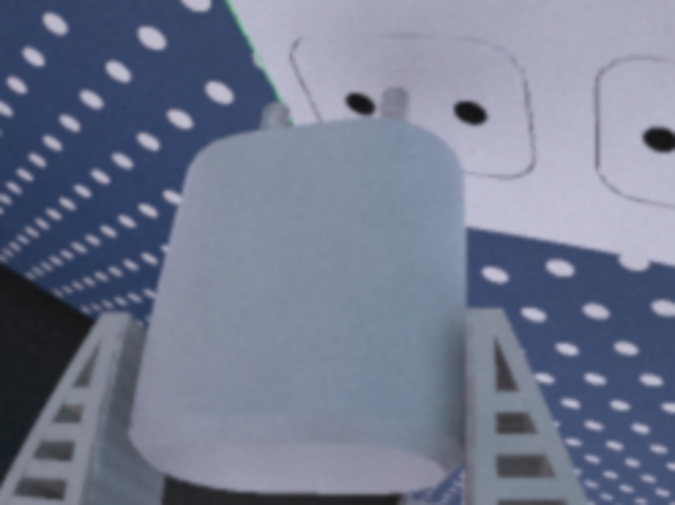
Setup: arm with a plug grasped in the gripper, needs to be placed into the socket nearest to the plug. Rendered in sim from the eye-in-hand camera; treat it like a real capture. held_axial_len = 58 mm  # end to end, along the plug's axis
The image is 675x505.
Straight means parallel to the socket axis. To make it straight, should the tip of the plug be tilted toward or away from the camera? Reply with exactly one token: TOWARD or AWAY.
TOWARD
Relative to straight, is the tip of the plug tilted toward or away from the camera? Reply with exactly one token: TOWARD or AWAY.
AWAY
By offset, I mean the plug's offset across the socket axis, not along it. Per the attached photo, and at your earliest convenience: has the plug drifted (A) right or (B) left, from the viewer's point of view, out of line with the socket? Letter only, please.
B
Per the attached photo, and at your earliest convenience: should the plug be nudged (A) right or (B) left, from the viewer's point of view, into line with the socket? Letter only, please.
A
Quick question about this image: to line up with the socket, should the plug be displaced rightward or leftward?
It should be displaced rightward.
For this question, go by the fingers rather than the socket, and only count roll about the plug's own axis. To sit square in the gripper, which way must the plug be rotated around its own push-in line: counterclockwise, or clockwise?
It must be rotated clockwise, by 6 degrees.
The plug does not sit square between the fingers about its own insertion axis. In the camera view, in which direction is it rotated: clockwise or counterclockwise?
Counterclockwise
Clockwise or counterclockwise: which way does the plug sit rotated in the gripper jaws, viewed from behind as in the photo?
Counterclockwise
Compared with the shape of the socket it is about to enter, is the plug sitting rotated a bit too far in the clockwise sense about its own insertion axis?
Yes
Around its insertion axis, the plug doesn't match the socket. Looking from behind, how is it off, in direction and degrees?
Clockwise by 4°
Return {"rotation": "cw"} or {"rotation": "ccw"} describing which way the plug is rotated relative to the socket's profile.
{"rotation": "cw"}
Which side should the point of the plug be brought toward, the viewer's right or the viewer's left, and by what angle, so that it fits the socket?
The viewer's right, 15°
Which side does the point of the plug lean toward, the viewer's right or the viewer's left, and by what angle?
The viewer's left, 15°
